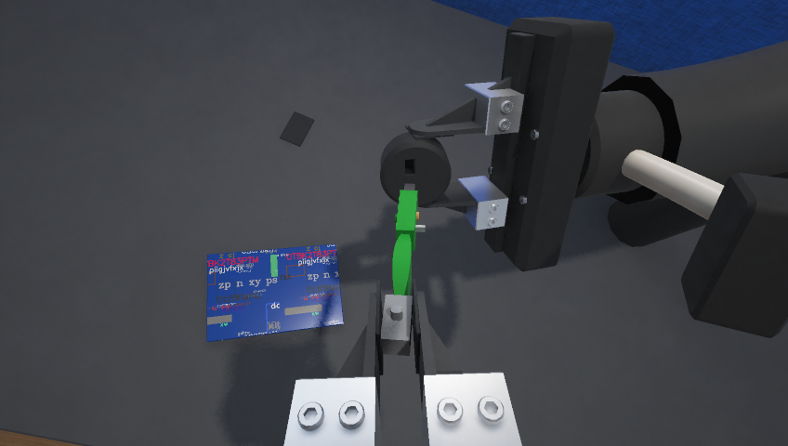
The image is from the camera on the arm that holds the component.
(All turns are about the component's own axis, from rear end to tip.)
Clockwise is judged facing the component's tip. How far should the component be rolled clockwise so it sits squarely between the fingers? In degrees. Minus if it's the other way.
-1

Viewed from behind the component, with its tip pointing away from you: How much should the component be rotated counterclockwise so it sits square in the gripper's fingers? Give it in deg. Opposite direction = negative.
-1
